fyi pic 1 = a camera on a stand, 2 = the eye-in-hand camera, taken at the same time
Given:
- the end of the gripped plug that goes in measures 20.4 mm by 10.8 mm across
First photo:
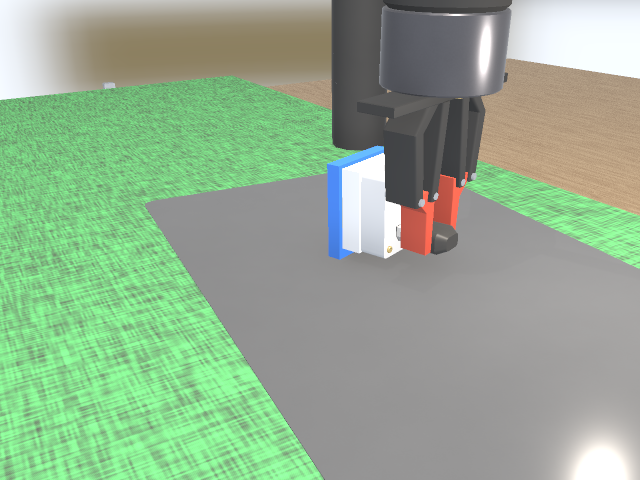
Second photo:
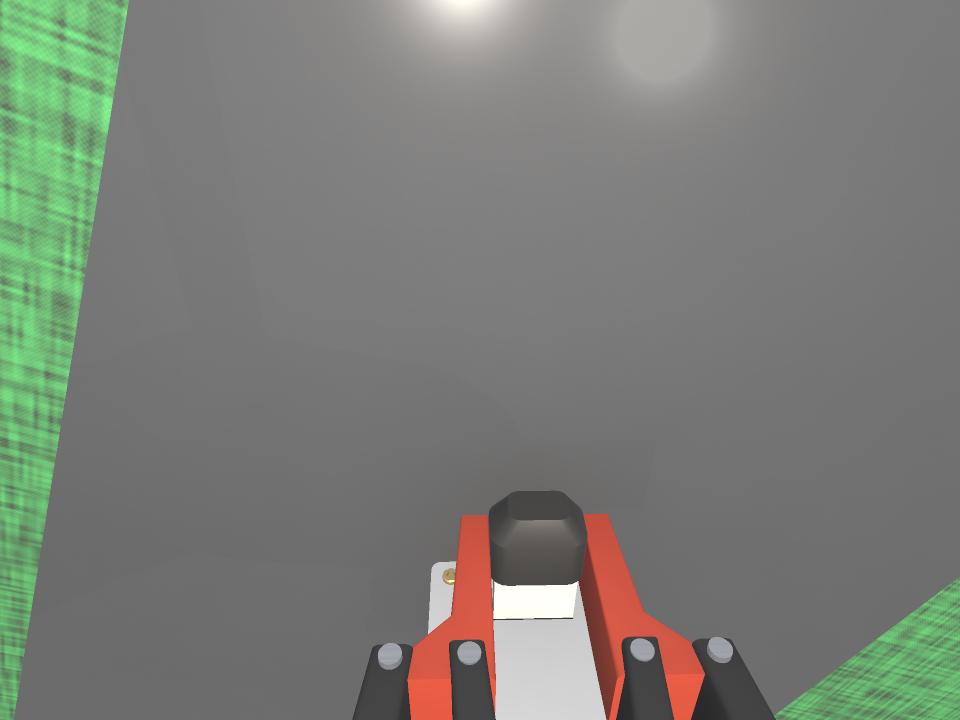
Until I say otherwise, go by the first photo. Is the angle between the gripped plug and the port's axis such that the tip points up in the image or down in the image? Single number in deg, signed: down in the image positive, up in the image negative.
0

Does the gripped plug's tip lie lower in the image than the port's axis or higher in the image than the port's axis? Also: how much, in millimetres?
0.0 mm
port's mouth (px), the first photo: (404, 229)
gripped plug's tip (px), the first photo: (405, 229)
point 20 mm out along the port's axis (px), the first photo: (431, 236)
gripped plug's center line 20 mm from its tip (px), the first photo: (431, 236)
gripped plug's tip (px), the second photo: (531, 600)
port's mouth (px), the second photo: (531, 600)
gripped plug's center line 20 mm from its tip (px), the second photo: (535, 549)
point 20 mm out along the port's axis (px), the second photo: (535, 549)
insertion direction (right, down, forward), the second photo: [0.00, 0.84, 0.53]
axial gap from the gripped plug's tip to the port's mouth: 0.2 mm
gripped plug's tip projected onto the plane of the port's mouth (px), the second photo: (531, 601)
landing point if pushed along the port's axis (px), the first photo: (404, 229)

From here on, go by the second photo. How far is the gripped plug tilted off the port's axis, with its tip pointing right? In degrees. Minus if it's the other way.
0
